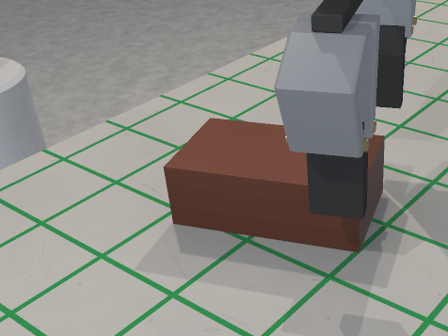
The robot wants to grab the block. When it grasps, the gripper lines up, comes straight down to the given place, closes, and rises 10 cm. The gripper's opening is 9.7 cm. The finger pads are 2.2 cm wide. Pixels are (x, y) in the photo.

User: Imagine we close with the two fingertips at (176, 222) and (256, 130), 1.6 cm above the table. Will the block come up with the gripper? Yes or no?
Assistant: Yes
